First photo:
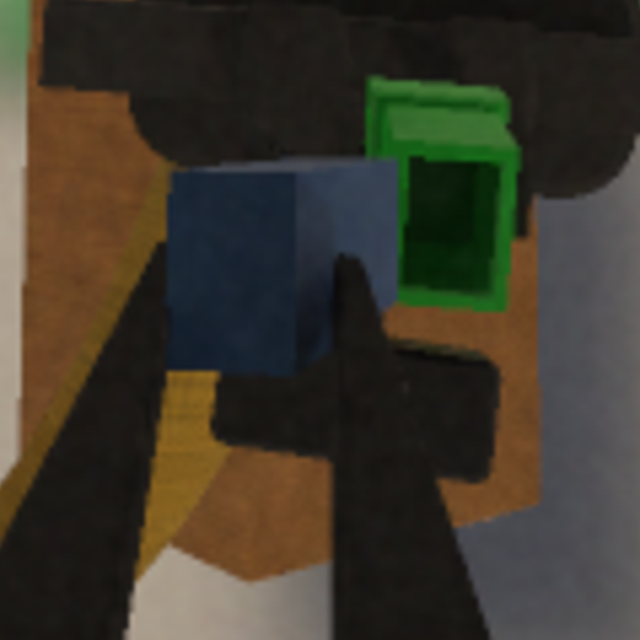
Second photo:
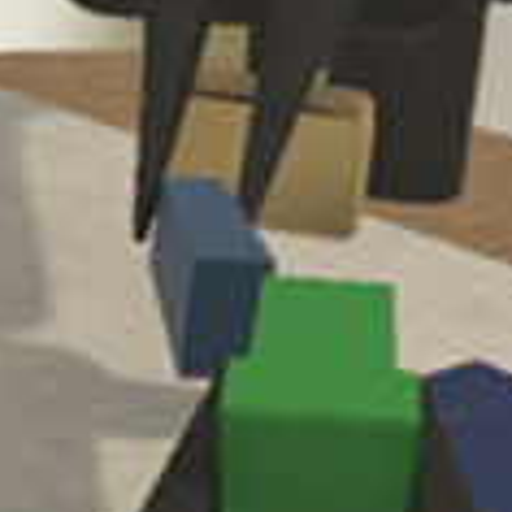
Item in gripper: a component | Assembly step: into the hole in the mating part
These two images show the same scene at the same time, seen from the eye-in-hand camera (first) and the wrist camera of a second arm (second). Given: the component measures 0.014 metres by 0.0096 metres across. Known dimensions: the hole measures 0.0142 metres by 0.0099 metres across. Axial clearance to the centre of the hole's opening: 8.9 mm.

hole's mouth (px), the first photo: (450, 226)
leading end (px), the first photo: (352, 228)
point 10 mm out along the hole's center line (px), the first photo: (460, 252)
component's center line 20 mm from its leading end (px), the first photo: (313, 241)
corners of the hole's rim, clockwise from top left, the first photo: (410, 156), (501, 164), (491, 295), (399, 287)
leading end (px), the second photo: (228, 320)
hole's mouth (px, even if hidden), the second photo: (323, 356)
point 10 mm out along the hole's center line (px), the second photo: (326, 312)
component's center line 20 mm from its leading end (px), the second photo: (207, 273)
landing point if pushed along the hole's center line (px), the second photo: (218, 360)
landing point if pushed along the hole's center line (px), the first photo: (349, 205)

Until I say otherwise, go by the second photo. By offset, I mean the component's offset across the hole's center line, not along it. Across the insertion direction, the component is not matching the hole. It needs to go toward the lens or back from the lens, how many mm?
Toward the lens, 2 mm.

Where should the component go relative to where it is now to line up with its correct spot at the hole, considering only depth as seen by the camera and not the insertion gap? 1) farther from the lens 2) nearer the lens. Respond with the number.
2

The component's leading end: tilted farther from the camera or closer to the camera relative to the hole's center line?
closer

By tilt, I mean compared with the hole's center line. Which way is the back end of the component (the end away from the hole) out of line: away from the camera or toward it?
Away from the camera

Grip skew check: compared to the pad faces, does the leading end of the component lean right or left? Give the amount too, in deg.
13 degrees right

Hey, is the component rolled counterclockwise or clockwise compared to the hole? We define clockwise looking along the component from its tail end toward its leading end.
counterclockwise

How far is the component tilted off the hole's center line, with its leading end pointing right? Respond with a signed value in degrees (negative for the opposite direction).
12

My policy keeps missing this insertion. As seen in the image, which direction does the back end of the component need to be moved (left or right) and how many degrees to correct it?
Right, 12 degrees

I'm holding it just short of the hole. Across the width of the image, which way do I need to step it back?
To the right.

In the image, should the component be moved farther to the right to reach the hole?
Yes

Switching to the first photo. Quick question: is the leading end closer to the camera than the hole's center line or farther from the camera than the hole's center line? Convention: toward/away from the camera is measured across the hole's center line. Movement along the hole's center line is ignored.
closer

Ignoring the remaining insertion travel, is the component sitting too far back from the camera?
No.
